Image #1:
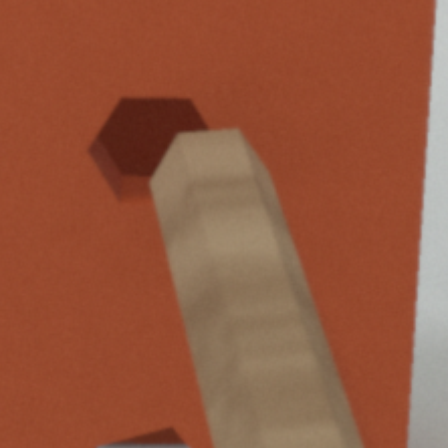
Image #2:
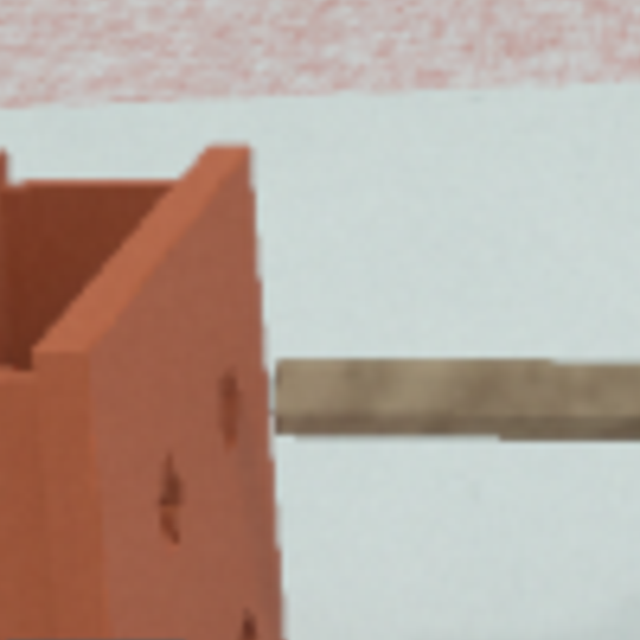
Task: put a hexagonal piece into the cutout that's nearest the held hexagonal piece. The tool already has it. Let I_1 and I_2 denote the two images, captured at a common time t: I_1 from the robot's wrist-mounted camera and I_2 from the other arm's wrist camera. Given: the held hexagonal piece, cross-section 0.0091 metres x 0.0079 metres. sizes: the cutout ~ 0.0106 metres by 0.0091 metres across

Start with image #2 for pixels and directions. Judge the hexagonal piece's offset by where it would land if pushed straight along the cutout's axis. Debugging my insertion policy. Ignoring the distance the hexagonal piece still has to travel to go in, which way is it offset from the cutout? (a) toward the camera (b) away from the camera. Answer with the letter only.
b

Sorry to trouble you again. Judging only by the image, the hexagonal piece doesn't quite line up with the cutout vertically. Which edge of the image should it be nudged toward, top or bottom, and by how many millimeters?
Bottom, 1.4 mm

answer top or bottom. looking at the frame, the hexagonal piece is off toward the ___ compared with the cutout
top

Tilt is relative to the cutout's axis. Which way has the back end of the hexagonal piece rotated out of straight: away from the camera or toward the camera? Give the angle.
Away from the camera, 8°
